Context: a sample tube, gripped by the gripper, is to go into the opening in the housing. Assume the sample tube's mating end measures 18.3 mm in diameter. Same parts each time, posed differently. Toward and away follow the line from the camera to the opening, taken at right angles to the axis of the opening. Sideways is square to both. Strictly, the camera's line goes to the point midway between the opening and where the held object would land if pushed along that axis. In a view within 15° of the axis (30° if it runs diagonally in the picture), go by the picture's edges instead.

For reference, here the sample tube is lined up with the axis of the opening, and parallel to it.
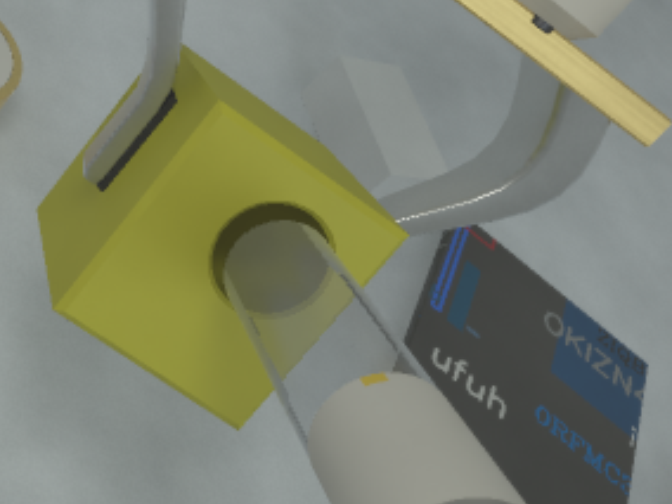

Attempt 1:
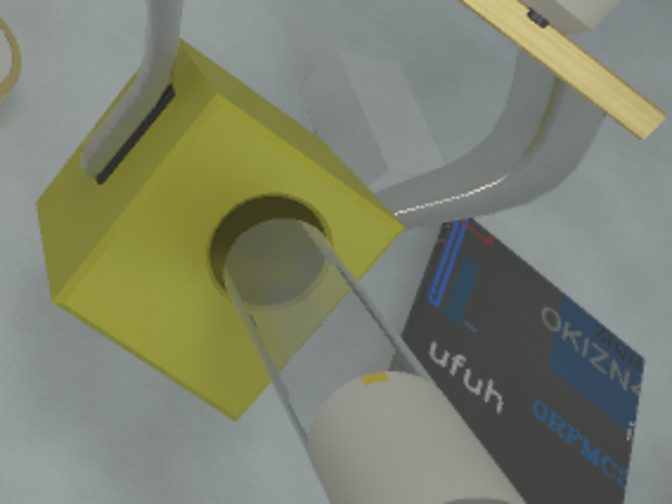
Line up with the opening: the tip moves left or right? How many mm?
0.1 mm left
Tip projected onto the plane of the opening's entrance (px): [269, 254]

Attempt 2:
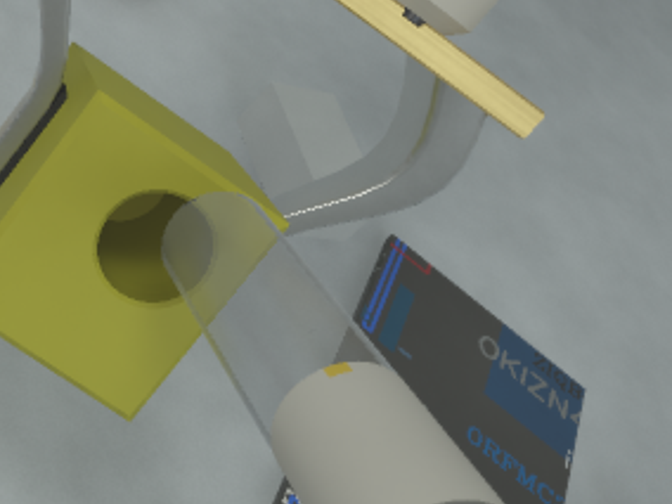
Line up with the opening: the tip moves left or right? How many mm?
9.3 mm left
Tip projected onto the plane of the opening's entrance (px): [204, 223]

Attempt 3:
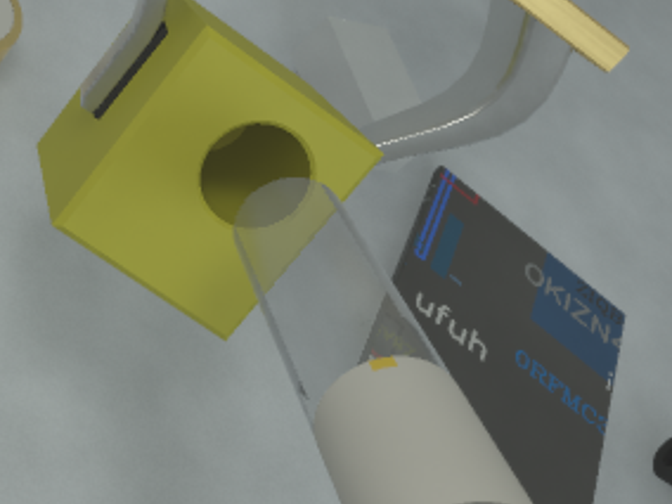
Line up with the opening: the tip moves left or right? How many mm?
0.1 mm left
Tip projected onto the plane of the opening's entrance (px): [256, 181]

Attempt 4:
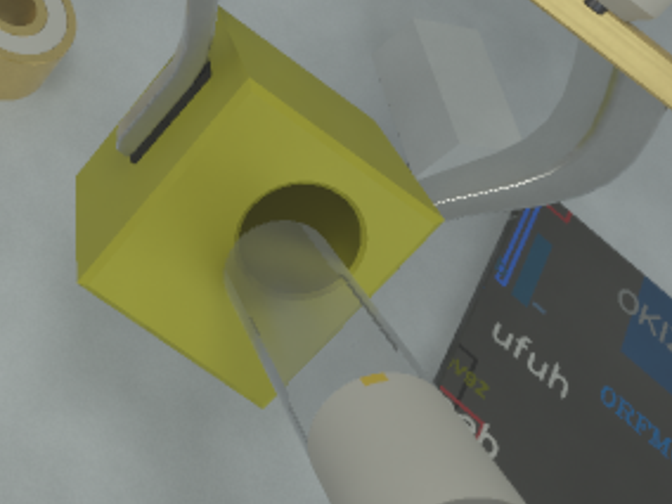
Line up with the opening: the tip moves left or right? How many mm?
5.0 mm right
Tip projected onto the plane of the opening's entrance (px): [275, 264]

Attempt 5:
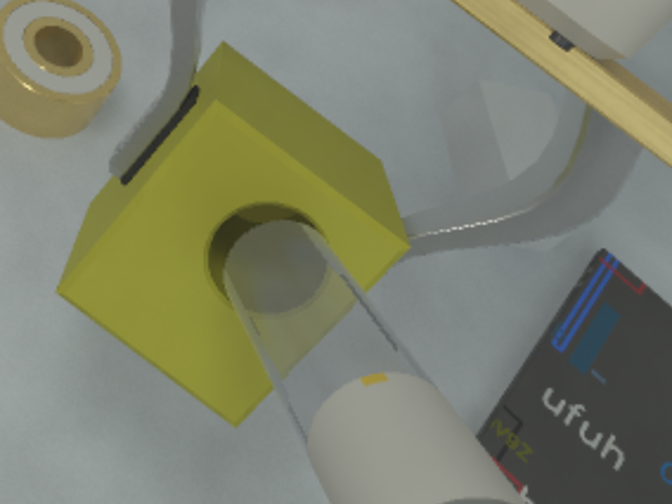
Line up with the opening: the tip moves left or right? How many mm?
1.7 mm left
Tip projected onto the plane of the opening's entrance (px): [276, 254]

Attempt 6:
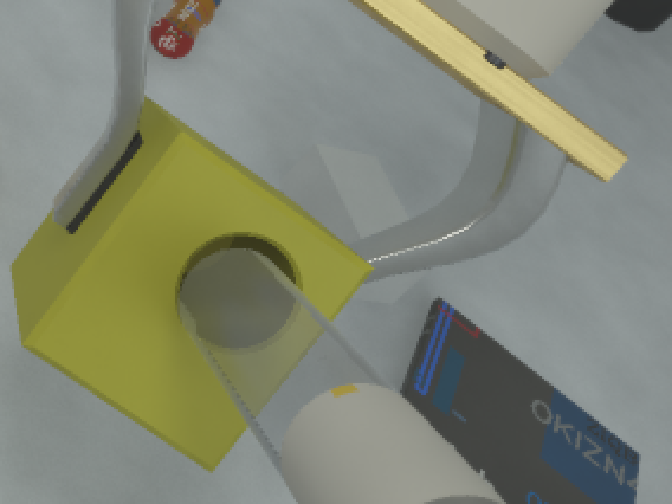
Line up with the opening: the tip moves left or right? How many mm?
2.1 mm right
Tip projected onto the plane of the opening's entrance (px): [226, 292]

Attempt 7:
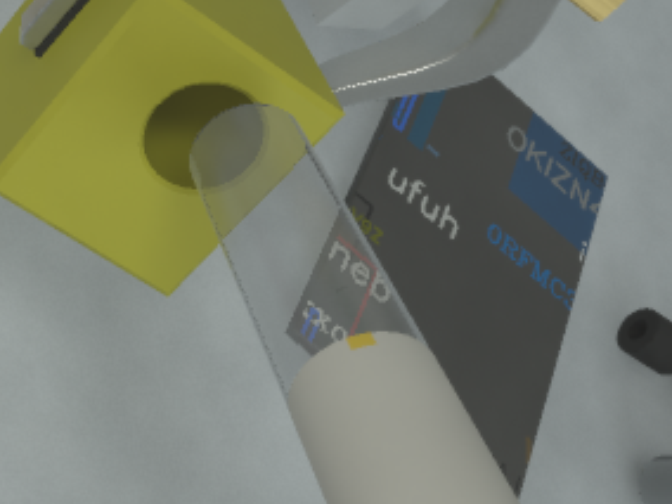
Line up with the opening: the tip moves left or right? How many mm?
5.5 mm left
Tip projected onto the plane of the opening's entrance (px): [233, 119]
